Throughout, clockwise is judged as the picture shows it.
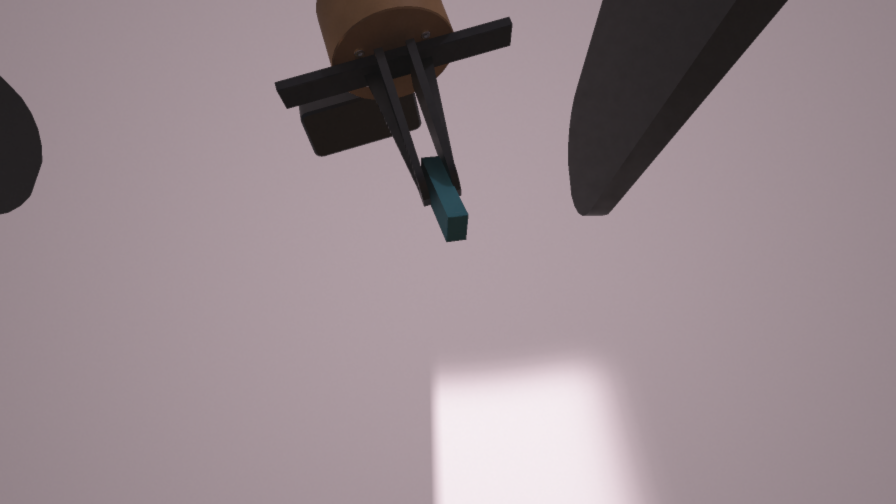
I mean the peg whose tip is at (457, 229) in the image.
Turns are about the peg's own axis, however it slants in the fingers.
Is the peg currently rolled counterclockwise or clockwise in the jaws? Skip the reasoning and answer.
clockwise
